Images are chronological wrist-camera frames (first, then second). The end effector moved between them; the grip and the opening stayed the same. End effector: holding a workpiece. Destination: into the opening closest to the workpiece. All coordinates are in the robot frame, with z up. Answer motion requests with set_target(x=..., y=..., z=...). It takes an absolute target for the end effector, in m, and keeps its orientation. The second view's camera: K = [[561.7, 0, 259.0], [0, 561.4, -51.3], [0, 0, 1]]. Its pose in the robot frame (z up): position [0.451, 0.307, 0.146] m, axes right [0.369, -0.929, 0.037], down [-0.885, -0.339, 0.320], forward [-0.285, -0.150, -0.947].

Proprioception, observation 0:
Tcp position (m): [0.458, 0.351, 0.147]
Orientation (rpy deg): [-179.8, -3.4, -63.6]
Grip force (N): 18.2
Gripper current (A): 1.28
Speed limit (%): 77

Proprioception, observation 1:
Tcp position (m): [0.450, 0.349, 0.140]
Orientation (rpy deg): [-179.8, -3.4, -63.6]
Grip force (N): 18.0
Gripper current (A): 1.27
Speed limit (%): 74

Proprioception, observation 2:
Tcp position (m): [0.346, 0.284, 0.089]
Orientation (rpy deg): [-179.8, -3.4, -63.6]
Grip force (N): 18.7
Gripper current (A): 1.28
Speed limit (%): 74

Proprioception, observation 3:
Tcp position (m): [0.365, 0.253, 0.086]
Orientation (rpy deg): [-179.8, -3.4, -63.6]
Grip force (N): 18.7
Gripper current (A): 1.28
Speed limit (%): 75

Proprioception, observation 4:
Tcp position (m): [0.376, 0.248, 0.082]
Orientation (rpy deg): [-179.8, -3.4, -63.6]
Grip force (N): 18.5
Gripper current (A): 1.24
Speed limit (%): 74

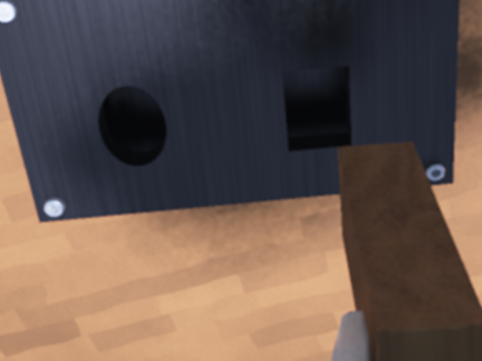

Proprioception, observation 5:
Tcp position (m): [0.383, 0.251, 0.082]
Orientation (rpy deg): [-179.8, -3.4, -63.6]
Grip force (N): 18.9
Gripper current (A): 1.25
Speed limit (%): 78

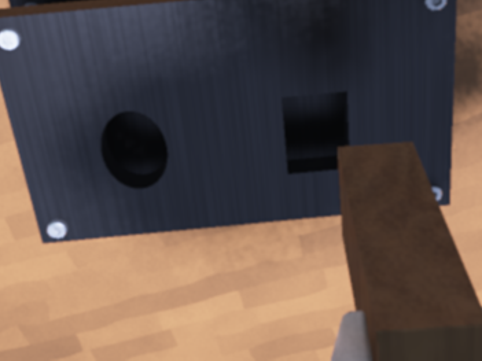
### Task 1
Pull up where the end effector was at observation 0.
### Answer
[0.458, 0.351, 0.147]
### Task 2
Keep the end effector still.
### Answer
set_target(x=0.383, y=0.251, z=0.082)
